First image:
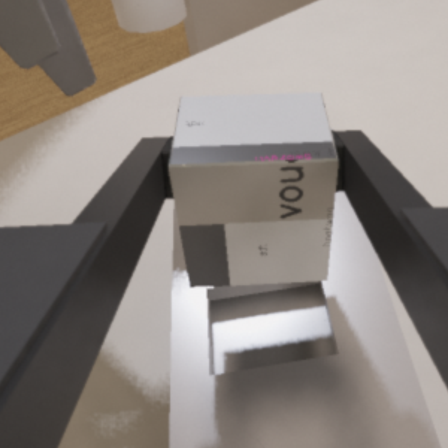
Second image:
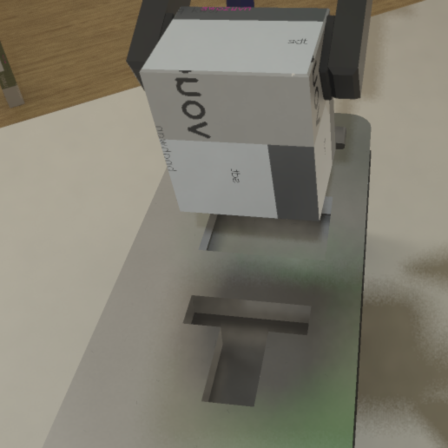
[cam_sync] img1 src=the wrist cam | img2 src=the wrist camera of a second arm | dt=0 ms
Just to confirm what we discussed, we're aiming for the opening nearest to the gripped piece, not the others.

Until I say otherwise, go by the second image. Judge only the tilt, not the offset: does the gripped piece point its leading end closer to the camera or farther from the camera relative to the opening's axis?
Farther
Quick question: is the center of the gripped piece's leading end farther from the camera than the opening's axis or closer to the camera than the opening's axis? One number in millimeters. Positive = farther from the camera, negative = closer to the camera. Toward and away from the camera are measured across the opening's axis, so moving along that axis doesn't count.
-10.7
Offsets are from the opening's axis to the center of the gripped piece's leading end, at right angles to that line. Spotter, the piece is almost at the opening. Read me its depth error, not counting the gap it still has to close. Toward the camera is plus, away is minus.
+10.7 mm
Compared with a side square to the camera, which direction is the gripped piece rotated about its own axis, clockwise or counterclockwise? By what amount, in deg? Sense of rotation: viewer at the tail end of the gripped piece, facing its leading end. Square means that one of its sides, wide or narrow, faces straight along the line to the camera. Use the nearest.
Clockwise, 18°
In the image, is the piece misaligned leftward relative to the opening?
Yes
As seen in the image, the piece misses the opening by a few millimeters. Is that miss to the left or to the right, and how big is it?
To the left, 1.9 mm
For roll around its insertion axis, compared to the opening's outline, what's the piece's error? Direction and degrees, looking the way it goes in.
Clockwise 4°
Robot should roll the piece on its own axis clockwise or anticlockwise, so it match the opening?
anticlockwise
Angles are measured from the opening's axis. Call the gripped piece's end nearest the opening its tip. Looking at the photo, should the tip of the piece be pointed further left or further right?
It should be pointed further left.
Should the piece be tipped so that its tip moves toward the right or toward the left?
Its tip should move toward the left.
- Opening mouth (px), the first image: (268, 319)
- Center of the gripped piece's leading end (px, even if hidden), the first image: (257, 245)
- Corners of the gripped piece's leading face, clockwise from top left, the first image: (197, 214), (313, 209), (325, 280), (191, 287)
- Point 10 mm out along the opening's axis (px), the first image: (265, 302)
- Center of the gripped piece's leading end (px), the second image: (260, 180)
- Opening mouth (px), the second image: (268, 222)
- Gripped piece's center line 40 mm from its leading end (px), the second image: (241, 55)
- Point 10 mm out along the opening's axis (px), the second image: (267, 198)
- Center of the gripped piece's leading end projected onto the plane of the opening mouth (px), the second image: (263, 244)
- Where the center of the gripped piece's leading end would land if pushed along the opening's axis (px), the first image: (264, 291)
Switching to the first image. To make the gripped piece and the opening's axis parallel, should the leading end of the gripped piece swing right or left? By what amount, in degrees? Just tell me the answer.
Right, 5°
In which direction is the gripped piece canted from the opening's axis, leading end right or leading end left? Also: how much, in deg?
Left, 5°
